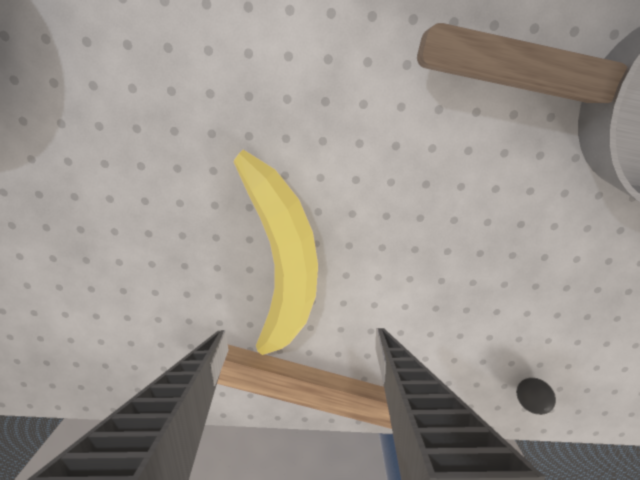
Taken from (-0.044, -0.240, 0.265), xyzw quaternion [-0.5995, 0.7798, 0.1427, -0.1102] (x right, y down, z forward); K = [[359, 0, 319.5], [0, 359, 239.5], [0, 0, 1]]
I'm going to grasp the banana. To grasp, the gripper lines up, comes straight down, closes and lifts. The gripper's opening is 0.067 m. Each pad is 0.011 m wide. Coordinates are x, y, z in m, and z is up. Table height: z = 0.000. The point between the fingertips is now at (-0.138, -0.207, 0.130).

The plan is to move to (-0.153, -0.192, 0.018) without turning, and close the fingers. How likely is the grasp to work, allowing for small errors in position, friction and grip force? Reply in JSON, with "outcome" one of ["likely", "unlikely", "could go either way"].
{"outcome": "could go either way"}

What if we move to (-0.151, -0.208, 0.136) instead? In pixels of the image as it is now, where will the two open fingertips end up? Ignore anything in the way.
(235, 371) and (385, 369)

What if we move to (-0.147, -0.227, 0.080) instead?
(285, 293) and (400, 292)
